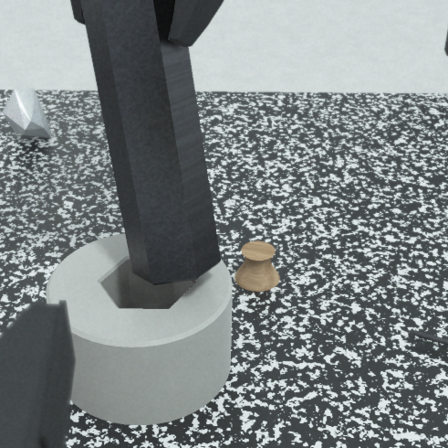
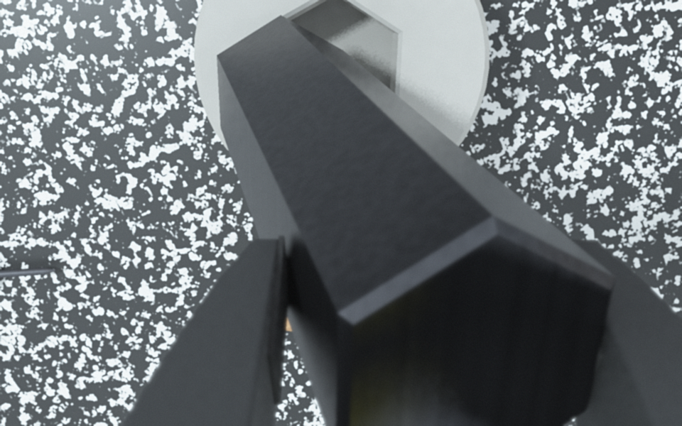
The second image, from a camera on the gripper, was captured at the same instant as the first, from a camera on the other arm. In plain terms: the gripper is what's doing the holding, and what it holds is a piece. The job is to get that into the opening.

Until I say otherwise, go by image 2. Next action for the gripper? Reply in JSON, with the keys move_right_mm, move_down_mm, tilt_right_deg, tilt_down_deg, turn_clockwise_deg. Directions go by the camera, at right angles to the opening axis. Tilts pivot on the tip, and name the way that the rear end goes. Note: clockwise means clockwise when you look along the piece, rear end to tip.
{"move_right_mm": 12.0, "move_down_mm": -3.7, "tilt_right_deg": -15, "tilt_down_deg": -10, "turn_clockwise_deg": 2}
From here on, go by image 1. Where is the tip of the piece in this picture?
(177,269)
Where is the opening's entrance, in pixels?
(146,281)
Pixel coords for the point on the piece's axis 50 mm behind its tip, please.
(155,143)
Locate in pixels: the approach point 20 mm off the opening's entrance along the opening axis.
(144,239)
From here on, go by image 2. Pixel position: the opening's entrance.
(331,70)
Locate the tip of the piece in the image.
(281,87)
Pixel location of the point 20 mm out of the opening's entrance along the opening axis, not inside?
(329,75)
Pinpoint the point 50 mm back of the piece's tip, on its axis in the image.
(332,160)
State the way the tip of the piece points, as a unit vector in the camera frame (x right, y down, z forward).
[-0.26, -0.42, 0.87]
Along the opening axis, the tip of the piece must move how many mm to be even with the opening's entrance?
7.6 mm
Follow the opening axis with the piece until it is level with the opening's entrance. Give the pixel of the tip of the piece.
(283,85)
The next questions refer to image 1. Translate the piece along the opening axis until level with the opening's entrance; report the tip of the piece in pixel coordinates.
(177,285)
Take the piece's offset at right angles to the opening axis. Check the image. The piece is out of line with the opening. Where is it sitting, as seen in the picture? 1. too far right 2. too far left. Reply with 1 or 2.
1
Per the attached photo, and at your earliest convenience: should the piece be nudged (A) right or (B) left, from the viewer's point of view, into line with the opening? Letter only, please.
B
